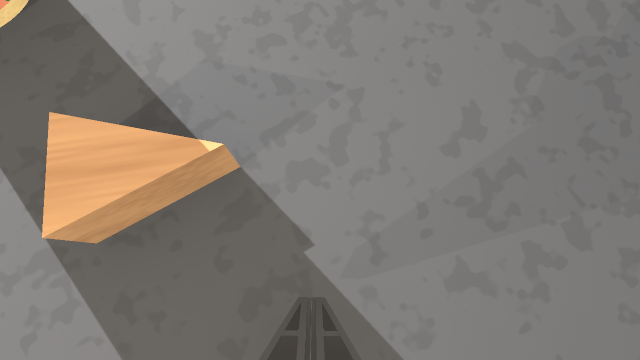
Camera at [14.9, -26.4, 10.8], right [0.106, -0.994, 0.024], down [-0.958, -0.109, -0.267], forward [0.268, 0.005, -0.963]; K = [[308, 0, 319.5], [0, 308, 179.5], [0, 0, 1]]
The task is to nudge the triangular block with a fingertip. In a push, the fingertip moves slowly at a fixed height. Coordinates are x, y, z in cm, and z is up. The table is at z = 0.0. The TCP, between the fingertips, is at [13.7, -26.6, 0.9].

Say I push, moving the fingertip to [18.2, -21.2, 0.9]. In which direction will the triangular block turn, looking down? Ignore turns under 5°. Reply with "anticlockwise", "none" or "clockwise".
anticlockwise

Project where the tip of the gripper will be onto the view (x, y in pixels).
[170, 147]
